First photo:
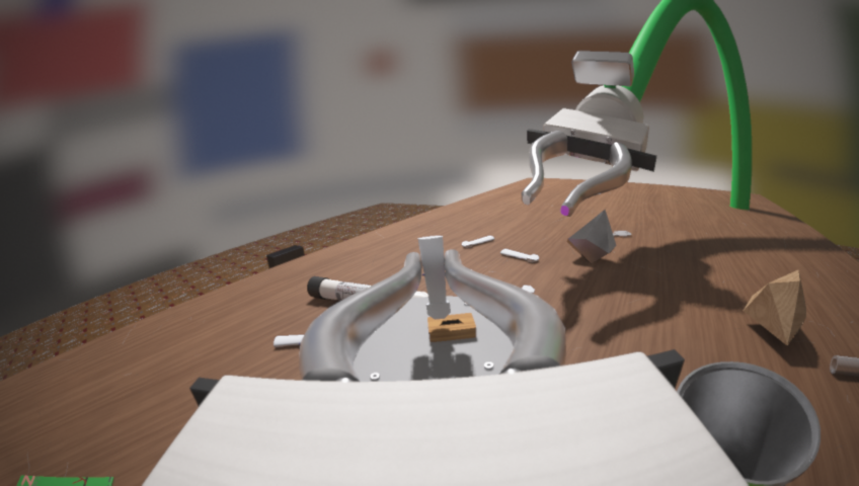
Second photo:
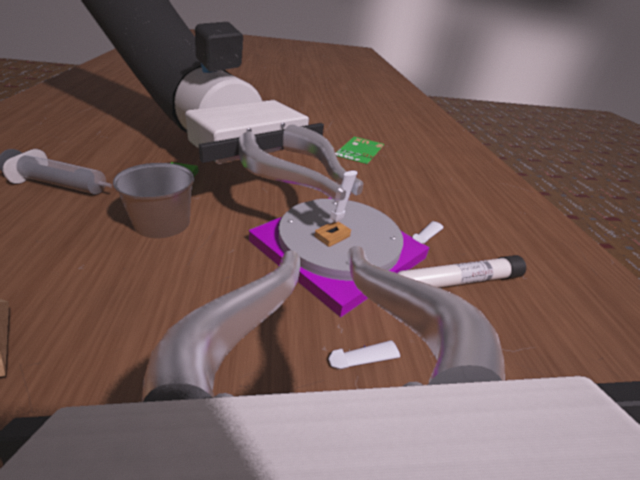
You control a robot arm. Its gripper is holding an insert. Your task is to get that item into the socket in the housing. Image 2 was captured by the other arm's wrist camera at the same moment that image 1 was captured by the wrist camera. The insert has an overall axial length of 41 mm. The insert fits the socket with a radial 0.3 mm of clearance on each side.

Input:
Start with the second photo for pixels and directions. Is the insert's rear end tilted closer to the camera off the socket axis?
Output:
Yes
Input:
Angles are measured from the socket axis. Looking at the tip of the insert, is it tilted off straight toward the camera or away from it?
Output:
Away
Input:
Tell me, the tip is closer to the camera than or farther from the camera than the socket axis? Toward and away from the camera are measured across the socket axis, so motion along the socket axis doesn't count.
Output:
Farther
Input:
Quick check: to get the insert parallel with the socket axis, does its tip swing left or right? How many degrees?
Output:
Right, 6 deg
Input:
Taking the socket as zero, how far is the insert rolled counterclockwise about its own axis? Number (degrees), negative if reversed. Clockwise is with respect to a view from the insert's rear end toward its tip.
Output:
-4
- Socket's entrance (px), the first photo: (451, 322)
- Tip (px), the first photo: (439, 318)
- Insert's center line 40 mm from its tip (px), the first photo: (430, 240)
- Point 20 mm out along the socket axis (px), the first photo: (448, 287)
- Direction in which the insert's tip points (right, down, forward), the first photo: [0.12, 0.98, 0.17]
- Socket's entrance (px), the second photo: (333, 230)
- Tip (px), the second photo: (336, 220)
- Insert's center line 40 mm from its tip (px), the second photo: (350, 175)
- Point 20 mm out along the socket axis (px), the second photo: (336, 207)
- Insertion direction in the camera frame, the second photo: [-0.10, 0.80, 0.59]
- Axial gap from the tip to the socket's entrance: 4 mm
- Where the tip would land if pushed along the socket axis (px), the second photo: (335, 225)
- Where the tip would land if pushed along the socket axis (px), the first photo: (440, 326)
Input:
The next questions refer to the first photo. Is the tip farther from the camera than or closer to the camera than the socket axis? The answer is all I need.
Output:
Closer
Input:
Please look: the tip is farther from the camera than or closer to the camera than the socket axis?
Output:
Closer
